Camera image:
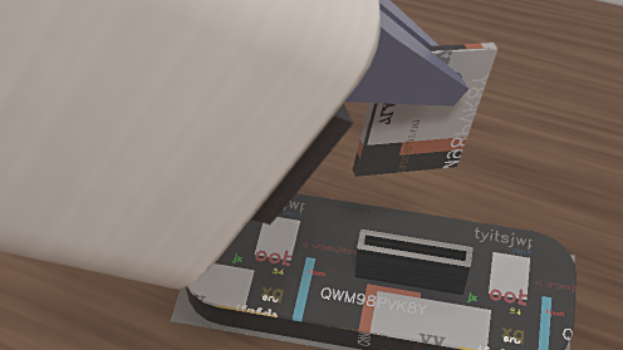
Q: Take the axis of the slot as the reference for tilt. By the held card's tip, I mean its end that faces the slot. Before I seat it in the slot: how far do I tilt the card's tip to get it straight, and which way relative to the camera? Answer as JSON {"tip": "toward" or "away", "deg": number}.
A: {"tip": "away", "deg": 13}

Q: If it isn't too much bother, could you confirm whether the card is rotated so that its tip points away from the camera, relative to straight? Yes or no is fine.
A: No

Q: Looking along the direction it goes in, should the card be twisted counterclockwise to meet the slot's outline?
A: No.

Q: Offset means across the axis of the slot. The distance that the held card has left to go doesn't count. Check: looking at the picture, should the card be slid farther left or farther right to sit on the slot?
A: Farther right

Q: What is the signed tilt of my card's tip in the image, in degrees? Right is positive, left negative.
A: -7°

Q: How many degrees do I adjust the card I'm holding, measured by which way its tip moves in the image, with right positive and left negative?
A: 7°

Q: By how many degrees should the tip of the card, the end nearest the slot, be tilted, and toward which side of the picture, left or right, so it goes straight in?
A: 7° to the right
